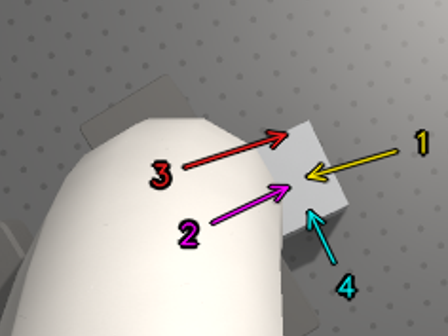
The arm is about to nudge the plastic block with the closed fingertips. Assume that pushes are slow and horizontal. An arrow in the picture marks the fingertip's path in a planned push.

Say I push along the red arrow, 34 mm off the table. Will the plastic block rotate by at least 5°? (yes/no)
yes

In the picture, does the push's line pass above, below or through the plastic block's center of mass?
Above it

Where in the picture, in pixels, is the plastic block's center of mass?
(294, 182)

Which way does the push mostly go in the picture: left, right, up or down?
right

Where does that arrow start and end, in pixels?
From (184, 167) to (284, 135)
